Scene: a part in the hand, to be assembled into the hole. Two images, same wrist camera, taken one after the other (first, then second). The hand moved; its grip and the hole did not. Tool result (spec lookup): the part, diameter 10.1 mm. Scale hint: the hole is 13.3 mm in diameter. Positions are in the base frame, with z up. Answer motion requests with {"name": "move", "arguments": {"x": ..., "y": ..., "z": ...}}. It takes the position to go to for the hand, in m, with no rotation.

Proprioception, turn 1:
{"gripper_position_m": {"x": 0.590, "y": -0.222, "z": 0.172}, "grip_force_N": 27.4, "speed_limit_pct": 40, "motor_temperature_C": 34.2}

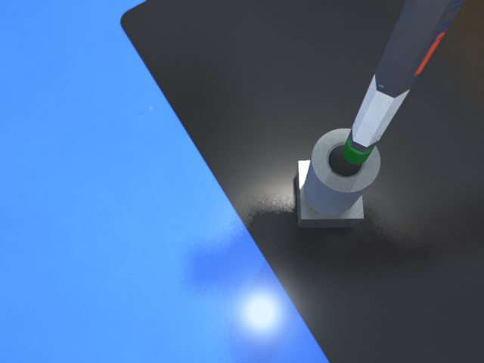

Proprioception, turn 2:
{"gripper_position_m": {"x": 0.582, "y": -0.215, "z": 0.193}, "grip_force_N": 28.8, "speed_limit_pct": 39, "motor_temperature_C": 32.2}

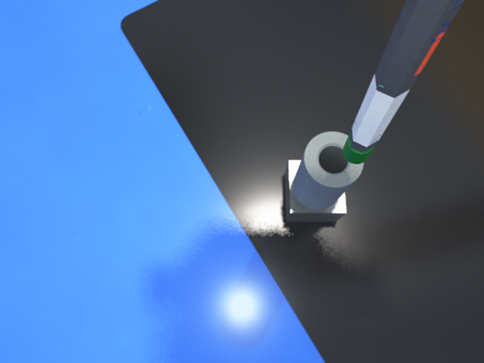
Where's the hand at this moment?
{"x": 0.582, "y": -0.215, "z": 0.193}
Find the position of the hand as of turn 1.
{"x": 0.590, "y": -0.222, "z": 0.172}
